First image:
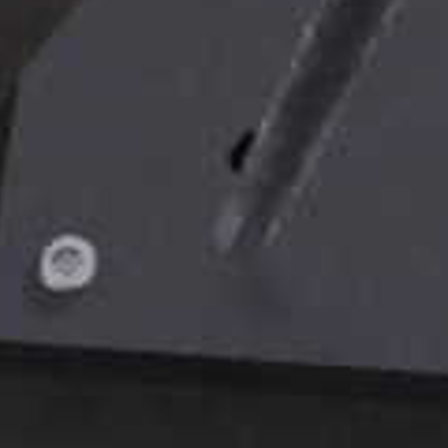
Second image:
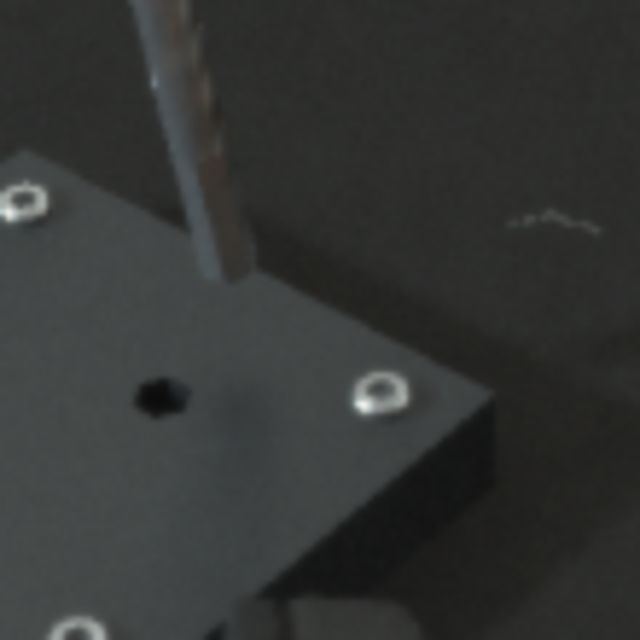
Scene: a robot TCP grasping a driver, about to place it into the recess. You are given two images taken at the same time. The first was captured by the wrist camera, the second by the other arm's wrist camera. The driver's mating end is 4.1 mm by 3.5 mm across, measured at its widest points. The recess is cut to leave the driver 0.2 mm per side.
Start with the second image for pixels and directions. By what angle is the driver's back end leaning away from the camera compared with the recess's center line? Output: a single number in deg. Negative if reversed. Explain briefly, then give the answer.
If it were straight, the driver would be seen about 50° from end-on
It's seen about 59° from end-on
Its back end leans 59 - 50 = 9° further from the camera, so its bottom points nearer to the camera
Final answer: 9
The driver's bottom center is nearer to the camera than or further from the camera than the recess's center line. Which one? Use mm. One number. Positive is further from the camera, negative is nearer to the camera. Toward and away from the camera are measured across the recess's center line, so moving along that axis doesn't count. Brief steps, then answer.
The second image: bottom at (231, 270), recess at (162, 397)
The first image: bottom at (241, 236), recess at (258, 158)
Let g be the gap along the axis, d the offset away from the second image's camera, and s the offset to the right in the second image
s ≈ 5.4 mm
In the second image it looks 8.3 mm out along the axis: 0.75 g + 0.67 d - 0.01 s = 8.3
In the first image it looks -5.0 mm out along the axis: 0.32 g - 0.83 d - 0.46 s = -5.0
Solving: g = 6.3 mm, d = 5.4 mm
Final answer: 5.4
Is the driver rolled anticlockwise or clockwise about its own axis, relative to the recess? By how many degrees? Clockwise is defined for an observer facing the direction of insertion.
Anticlockwise, 1 degree
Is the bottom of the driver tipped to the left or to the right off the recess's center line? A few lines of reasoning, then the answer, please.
Bottom at (231, 270)
10 mm back along its center line: (200, 148)
If it were straight, that would be at (224, 156)
The difference has a component of 22.8 px to the left
At about 14.87 px/mm, that's 22.8 / 14.87 = 1.5 mm
Its back end leans asin(1.5 / 10) = 9° that way, so its bottom points to the right
Final answer: Right
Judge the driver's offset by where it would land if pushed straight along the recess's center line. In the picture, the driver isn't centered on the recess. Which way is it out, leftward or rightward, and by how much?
Rightward, 5.4 mm
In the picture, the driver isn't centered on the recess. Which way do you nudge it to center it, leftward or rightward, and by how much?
Leftward, 5.4 mm
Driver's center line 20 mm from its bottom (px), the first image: (287, 145)
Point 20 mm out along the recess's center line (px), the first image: (241, 60)
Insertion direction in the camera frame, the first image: [-0.02, 0.49, 0.87]
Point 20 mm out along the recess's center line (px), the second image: (143, 170)
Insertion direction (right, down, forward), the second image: [0.12, 0.68, 0.72]
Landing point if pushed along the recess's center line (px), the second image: (235, 339)
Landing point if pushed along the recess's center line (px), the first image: (246, 263)
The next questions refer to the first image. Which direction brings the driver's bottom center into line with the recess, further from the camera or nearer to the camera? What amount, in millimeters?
Further, 7.4 mm
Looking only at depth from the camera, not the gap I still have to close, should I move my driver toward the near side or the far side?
Toward the far side.
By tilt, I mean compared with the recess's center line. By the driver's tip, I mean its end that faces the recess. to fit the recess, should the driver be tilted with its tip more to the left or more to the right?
right
